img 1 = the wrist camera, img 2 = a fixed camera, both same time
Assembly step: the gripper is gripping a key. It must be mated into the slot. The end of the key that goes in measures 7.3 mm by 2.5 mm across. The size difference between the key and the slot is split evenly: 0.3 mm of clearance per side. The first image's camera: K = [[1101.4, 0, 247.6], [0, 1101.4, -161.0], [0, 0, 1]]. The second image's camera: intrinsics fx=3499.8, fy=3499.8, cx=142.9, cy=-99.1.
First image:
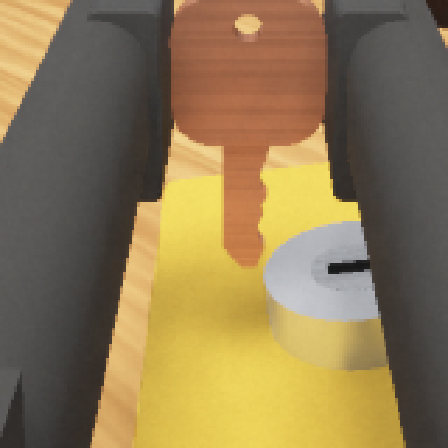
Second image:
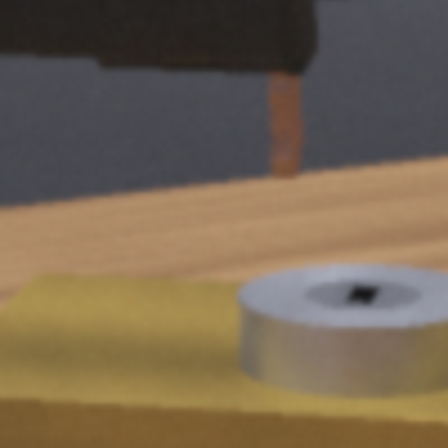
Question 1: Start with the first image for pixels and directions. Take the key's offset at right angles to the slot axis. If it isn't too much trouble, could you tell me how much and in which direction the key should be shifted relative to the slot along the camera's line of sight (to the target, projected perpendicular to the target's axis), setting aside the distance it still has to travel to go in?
11.6 mm away from the camera
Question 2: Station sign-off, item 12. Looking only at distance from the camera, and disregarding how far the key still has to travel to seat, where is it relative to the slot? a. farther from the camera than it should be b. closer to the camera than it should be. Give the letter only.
b
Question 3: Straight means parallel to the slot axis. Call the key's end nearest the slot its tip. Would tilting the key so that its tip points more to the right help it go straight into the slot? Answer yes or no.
yes
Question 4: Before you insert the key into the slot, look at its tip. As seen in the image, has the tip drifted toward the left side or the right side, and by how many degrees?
The left side, 7 degrees
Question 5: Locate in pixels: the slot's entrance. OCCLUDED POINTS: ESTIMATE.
(351,267)
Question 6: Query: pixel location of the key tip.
(248,261)
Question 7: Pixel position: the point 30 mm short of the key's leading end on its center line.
(248,68)
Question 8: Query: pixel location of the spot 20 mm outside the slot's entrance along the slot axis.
(339,150)
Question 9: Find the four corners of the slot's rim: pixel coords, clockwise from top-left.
(326,264), (375,258), (377,269), (328,275)
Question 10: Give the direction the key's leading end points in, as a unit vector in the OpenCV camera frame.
[0.00, 0.98, 0.17]
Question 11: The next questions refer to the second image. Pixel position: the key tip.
(286,176)
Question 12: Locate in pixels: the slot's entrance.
(362,294)
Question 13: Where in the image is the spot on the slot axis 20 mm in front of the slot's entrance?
(363,122)
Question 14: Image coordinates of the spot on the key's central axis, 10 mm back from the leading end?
(284,95)
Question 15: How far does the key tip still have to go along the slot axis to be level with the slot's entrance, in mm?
9.8 mm
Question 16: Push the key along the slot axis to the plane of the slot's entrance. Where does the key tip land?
(286,257)
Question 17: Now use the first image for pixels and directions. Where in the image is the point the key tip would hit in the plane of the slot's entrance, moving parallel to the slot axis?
(255,322)
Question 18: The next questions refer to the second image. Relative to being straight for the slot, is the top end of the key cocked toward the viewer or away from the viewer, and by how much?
Toward the viewer, 6°
